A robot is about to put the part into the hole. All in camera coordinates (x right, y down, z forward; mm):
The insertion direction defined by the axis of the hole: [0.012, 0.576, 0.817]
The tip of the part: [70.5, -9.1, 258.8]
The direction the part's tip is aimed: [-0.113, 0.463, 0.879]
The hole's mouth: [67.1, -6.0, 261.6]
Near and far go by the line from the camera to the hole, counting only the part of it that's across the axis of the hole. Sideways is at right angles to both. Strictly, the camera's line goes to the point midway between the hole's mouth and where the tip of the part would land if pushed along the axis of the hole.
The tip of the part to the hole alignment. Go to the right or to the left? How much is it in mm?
Left, 2.8 mm
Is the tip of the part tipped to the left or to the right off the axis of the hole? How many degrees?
Left, 10 deg
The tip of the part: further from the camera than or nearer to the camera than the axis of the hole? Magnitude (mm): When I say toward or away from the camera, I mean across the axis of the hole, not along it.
Further, 2.2 mm
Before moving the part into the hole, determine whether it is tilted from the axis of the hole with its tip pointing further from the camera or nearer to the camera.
Further
